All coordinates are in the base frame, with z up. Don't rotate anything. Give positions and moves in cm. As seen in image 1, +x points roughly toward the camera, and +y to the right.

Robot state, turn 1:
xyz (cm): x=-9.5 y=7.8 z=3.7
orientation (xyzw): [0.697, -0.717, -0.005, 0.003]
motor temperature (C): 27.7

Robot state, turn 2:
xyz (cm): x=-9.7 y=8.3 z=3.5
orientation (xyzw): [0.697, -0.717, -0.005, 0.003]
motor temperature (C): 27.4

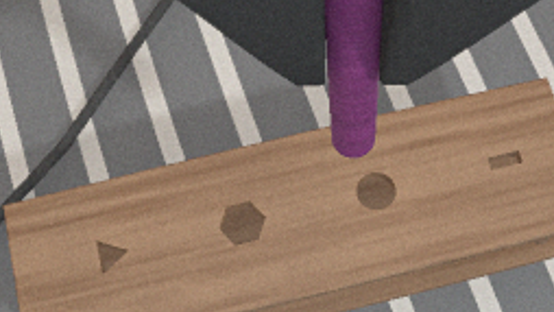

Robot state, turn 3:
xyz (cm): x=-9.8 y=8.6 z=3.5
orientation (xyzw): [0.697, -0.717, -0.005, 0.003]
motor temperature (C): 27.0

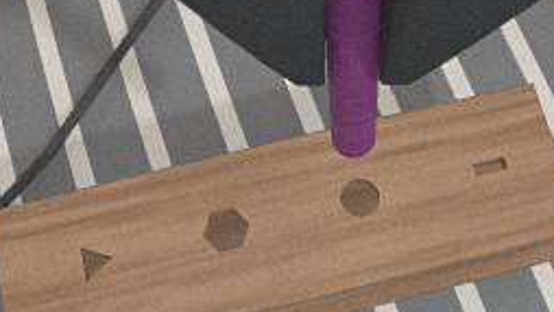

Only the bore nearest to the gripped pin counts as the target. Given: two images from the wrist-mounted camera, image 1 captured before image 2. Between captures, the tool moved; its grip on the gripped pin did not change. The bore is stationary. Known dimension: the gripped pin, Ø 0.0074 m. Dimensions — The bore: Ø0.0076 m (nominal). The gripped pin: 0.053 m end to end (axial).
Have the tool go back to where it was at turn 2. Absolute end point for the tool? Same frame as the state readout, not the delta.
x=-9.7 y=8.3 z=3.5
